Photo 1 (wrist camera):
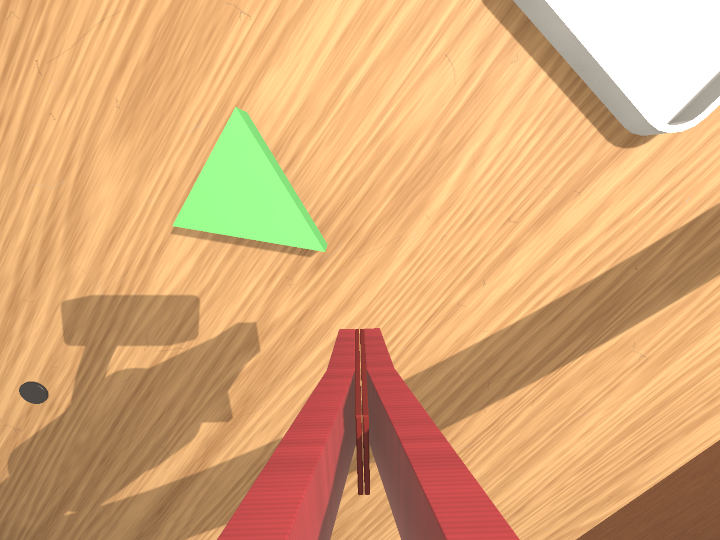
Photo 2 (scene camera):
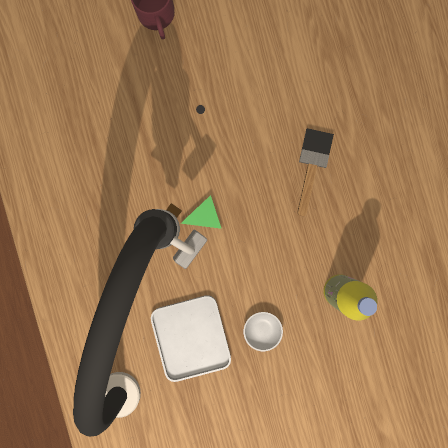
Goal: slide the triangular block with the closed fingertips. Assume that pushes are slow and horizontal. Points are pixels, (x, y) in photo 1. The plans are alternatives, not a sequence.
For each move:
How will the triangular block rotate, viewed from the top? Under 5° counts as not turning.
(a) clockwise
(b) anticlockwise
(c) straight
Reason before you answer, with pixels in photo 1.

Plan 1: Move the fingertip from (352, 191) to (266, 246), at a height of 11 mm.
Center of mass: (250, 197)
Looking along the push, its line passes 28 mm left of the center of mass.
Pushing on the left turns it clockwise.
Answer: a

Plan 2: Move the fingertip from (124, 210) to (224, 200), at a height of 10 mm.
Center of mass: (250, 197)
The line of the push goes through the center of mass.
The fingertip meets that side 41° from head-on, so it slides along it, and the force ends up right of the center of mass.
That turns it counterclockwise.
Answer: b

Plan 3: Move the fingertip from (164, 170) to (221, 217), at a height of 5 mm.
Center of mass: (250, 197)
Looking along the push, its line passes 22 mm right of the center of mass.
Pushing on the right turns it counterclockwise.
Answer: b

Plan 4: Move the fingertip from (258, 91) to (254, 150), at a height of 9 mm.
Center of mass: (250, 197)
Looking along the push, its line passes 1 mm left of the center of mass.
The fingertip meets that side 51° from head-on, so it slides along it, and the force ends up right of the center of mass.
That turns it counterclockwise.
Answer: b

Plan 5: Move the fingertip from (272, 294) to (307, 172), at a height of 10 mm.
Center of mass: (250, 197)
Looking along the push, its line passes 27 mm right of the center of mass.
Pushing on the right turns it counterclockwise.
Answer: b

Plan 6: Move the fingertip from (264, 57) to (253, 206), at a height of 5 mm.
Center of mass: (250, 197)
Looking along the push, its line passes 1 mm left of the center of mass.
The fingertip meets that side 51° from head-on, so it slides along it, and the force ends up right of the center of mass.
That turns it counterclockwise.
Answer: b
